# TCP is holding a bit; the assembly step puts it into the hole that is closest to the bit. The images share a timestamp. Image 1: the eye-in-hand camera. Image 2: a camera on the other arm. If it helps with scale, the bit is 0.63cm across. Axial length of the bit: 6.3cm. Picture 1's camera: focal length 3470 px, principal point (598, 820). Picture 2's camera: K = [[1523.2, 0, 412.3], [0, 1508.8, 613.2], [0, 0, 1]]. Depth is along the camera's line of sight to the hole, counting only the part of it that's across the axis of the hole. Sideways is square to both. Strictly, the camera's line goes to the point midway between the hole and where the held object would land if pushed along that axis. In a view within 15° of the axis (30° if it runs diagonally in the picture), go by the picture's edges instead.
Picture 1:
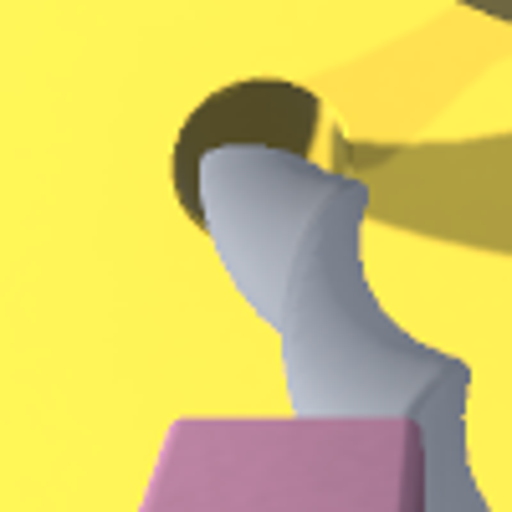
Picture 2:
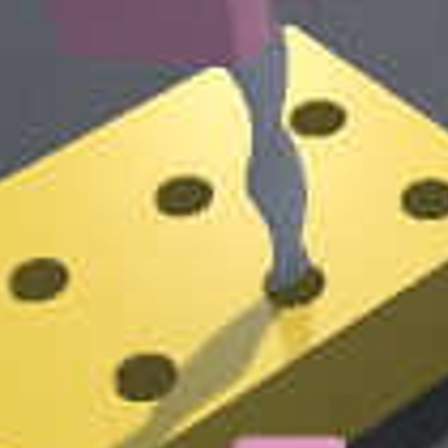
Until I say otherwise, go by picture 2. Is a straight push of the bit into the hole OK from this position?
Yes. It's lined up and straight, so push it straight in.
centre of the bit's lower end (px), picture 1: (273, 184)
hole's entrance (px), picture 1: (263, 163)
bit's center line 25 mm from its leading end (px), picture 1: (423, 474)
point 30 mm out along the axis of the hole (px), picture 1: (435, 502)
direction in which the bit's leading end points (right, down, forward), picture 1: [-0.28, -0.54, 0.80]
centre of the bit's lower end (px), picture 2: (289, 272)
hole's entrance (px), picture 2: (293, 284)
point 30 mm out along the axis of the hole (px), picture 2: (262, 50)
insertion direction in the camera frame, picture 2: [0.03, 0.56, 0.83]
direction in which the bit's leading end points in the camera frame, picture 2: [0.05, 0.56, 0.83]
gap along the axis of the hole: 1.7 mm
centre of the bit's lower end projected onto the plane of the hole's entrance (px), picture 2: (291, 284)
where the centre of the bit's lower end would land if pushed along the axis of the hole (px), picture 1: (265, 167)
